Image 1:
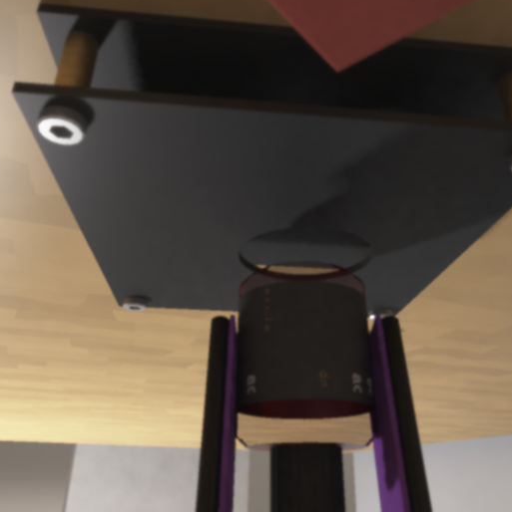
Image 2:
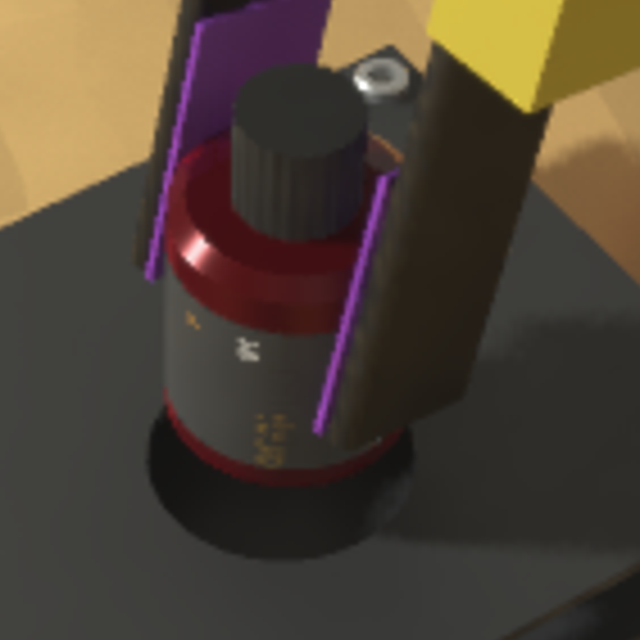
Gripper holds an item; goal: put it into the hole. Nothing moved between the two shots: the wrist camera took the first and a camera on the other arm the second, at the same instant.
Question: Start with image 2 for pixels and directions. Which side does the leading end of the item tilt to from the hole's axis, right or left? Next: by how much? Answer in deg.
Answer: 1 degree left
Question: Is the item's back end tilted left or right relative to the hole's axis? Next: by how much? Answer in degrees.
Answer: 1 degree right
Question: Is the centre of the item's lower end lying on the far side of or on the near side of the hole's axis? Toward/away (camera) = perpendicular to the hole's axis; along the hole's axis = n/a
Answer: far side
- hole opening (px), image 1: x=305, y=257
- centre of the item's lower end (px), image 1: x=301, y=282
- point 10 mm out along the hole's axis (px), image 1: x=305, y=299
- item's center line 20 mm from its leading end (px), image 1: x=303, y=375
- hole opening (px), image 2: x=281, y=455
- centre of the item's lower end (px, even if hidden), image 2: x=287, y=403
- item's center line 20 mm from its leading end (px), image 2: x=293, y=281
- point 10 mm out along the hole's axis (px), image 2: x=282, y=397
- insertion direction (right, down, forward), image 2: [0.01, 0.61, 0.79]
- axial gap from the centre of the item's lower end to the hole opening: 6.7 mm
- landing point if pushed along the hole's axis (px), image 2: x=286, y=442
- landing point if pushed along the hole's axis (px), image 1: x=300, y=254
